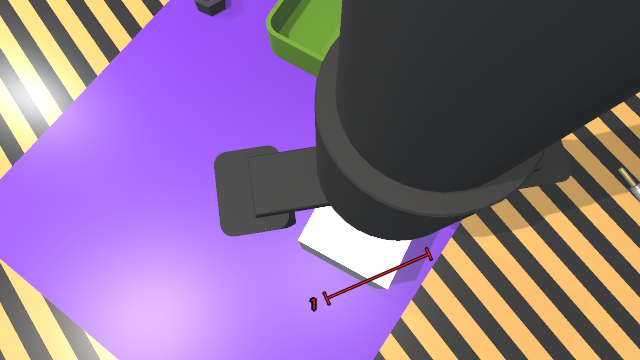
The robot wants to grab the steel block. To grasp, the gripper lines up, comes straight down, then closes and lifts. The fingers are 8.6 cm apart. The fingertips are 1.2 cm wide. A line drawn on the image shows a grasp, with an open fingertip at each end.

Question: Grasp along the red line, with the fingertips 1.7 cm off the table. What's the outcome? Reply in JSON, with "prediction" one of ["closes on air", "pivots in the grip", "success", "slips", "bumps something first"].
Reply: {"prediction": "slips"}
